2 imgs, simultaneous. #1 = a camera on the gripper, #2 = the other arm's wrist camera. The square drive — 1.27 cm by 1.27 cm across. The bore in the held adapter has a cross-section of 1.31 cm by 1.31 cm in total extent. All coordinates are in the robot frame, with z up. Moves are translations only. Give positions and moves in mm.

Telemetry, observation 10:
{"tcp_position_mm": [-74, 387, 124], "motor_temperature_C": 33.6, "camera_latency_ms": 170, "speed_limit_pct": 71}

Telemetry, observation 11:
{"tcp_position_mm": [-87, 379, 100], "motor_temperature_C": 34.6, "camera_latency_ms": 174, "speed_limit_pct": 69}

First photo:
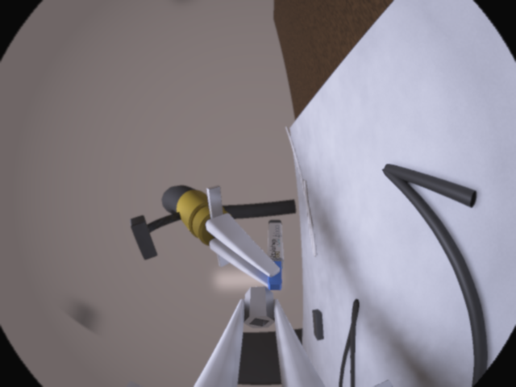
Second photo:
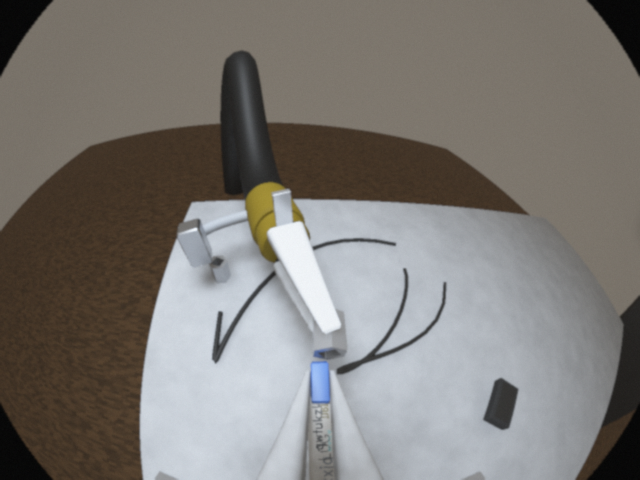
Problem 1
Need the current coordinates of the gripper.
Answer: [-87, 379, 100]
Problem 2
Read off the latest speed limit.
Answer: 69%
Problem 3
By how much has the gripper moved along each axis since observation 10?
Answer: [-13, -8, -24]
